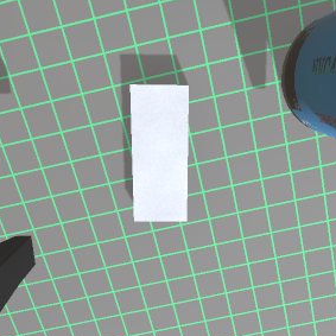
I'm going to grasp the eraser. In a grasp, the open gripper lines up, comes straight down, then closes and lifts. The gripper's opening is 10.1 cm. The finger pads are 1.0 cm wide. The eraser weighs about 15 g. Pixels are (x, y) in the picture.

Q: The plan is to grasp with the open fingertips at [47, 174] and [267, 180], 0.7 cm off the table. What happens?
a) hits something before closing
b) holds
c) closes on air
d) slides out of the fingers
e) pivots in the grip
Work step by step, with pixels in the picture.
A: Way in: clear.
The fingers overlap it by 0.6 cm from their tips.
Width at the pads: 2.3 cm
Once gripped, the pads press on it head-on.
Weight: about 15 g
Center of mass: [161, 153], 1.1 cm horizontally from the middle of where it's gripped
The pads can hold that.
Answer: b
